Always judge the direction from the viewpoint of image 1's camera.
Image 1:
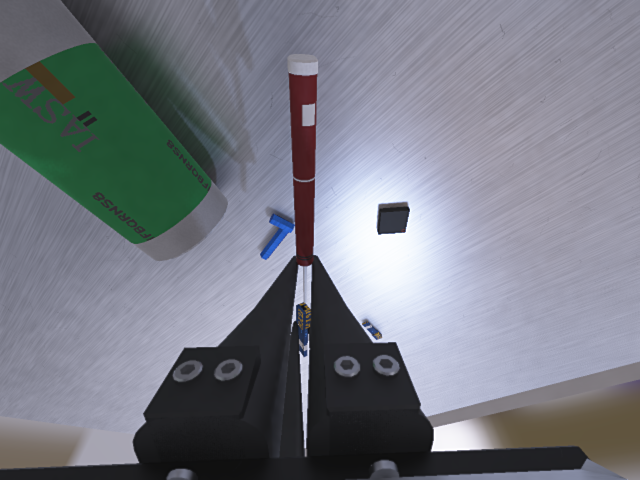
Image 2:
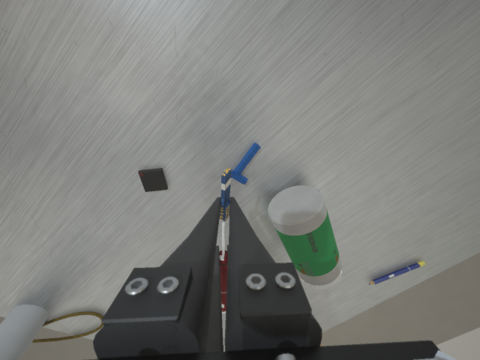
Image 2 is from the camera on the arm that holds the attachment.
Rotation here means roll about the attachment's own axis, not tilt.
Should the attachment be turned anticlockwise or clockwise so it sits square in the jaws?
Clockwise
